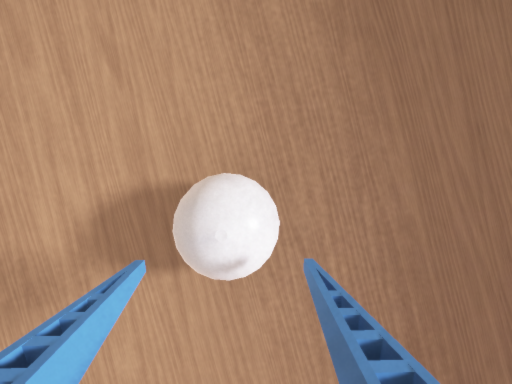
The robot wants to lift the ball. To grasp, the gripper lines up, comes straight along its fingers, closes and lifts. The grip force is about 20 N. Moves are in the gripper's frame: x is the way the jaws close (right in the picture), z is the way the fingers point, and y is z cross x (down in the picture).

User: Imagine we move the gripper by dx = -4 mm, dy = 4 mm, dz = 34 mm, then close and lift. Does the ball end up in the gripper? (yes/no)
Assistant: yes

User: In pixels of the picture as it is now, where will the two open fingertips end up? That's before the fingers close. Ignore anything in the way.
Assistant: [165, 235] and [281, 235]

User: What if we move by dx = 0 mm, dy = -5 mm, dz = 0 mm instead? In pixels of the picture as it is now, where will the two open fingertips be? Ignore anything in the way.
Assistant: [143, 255] and [304, 253]

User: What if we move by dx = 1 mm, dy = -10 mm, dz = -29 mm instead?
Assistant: [96, 295] and [333, 292]
